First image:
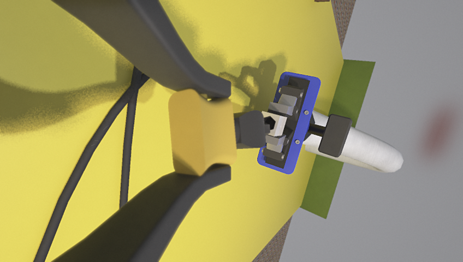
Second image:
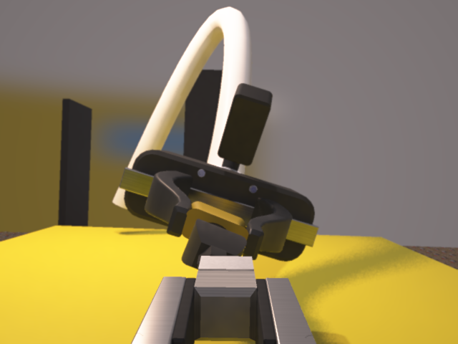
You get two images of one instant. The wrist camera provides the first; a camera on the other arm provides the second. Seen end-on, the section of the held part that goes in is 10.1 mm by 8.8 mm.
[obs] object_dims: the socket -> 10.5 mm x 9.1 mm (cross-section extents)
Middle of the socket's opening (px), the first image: [268, 123]
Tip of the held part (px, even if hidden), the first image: [263, 129]
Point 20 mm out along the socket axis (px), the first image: [258, 122]
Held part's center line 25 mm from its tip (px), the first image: [247, 130]
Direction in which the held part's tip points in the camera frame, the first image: [0.47, -0.03, 0.88]
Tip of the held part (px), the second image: [213, 270]
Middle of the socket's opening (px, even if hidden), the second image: [226, 278]
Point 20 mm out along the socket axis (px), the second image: [226, 256]
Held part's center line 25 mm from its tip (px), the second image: [214, 248]
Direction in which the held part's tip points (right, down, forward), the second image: [0.03, 0.06, -1.00]
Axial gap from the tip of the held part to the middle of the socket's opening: 6.4 mm
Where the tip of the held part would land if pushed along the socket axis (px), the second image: [212, 278]
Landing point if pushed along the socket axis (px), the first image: [266, 129]
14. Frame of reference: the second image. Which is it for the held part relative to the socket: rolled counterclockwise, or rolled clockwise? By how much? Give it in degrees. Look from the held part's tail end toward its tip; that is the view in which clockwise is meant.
Counterclockwise, 21 deg
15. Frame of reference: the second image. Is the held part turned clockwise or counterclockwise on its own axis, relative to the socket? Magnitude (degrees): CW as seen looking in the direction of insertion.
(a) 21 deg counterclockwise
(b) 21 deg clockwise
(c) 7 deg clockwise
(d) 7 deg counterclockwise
a
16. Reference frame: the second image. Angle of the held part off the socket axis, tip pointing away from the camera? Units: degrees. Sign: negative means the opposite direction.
-2
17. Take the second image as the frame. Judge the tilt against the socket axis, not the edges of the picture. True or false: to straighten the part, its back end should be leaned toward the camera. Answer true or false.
true
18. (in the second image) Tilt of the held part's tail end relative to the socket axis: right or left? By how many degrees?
Left, 1 deg
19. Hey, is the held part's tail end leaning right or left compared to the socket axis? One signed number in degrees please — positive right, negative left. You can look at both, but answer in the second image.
-1
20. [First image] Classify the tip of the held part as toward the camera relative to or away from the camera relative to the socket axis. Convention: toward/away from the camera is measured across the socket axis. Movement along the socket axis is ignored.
Away
